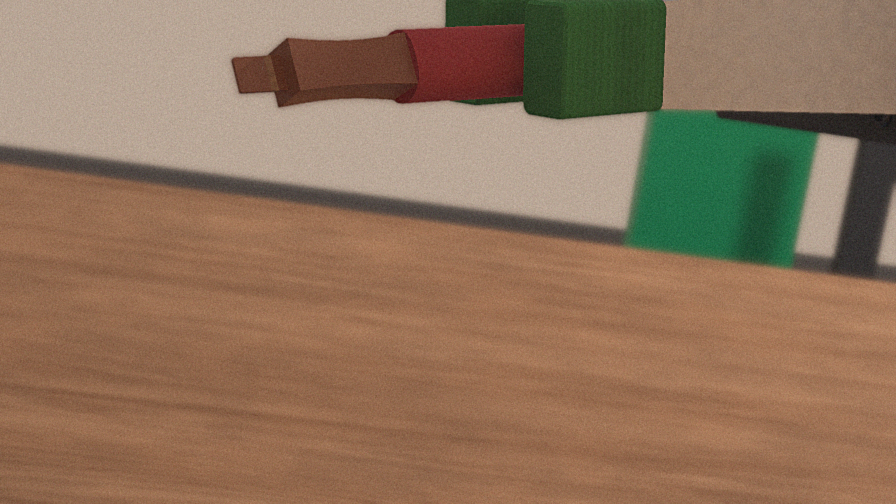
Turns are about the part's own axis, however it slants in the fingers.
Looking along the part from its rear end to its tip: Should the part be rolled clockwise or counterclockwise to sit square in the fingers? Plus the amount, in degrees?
27° counterclockwise
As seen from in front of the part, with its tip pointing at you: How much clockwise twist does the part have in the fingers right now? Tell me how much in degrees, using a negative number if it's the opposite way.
-27
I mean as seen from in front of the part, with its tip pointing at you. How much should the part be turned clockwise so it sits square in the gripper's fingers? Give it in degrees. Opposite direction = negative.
27
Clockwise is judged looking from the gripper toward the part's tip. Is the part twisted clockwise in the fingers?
Yes
